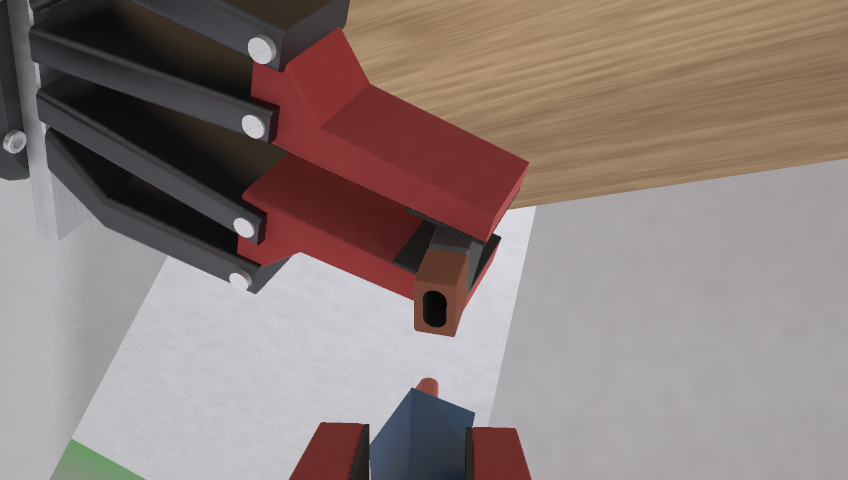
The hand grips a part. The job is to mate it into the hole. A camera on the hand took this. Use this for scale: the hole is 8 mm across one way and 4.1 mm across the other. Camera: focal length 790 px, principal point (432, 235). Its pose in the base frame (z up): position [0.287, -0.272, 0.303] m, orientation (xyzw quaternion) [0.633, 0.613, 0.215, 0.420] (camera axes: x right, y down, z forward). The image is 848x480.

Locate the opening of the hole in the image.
(434, 309)

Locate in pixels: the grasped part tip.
(423, 391)

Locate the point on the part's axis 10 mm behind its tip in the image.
(420, 440)

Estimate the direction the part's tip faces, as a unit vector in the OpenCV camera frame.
[0.04, -0.57, 0.82]

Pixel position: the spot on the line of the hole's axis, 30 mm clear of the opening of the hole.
(383, 450)

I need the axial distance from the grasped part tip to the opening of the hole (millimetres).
10.7 mm

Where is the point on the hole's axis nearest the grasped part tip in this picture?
(418, 353)

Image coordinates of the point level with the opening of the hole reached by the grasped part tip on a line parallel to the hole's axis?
(438, 346)

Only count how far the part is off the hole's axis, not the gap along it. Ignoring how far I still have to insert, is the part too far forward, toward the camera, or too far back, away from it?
It's too far back.

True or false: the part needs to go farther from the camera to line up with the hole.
False

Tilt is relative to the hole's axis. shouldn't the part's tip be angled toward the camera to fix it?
yes

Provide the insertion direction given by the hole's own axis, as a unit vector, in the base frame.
[0.33, -0.05, -0.94]

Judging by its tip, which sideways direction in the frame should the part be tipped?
Right

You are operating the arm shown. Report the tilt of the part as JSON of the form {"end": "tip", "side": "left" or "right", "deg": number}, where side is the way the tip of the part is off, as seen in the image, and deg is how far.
{"end": "tip", "side": "left", "deg": 11.0}

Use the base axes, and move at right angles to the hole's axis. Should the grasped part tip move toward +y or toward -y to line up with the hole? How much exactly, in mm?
-y, 0.1 mm

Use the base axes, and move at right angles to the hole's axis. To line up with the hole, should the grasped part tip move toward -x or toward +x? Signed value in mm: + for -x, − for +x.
7.8

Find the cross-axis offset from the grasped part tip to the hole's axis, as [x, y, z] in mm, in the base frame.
[-7.8, -0.1, -2.7]

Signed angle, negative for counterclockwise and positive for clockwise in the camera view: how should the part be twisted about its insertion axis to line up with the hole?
-27.7°

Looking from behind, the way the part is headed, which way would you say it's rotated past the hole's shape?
Clockwise.

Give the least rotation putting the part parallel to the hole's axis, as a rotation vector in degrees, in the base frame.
[11, 0, 4]
